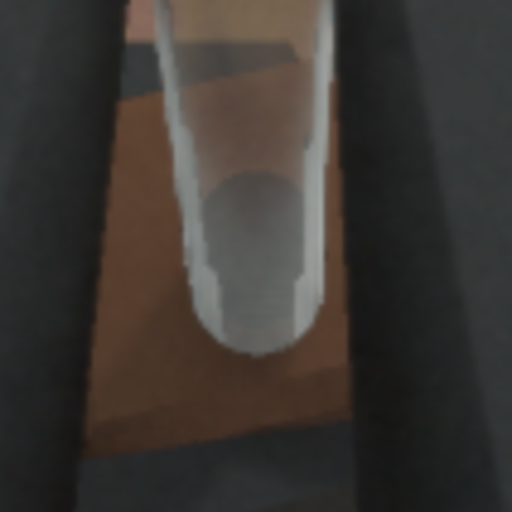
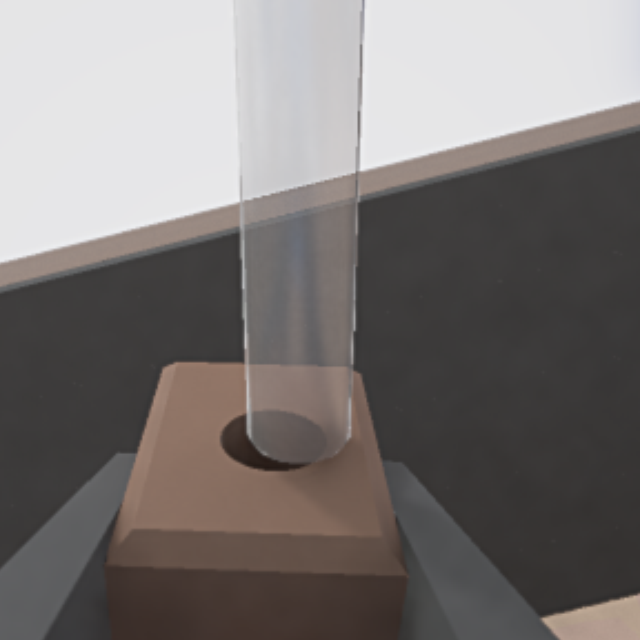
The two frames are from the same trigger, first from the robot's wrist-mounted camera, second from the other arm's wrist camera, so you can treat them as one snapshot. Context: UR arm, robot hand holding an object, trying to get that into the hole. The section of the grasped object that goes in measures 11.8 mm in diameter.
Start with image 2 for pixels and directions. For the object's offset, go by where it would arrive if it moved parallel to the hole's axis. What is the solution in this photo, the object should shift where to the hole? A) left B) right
A

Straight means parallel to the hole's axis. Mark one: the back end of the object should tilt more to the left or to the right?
right

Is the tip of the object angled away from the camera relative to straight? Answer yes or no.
no

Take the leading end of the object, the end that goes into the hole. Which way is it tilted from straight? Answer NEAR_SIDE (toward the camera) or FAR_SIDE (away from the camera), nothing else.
NEAR_SIDE
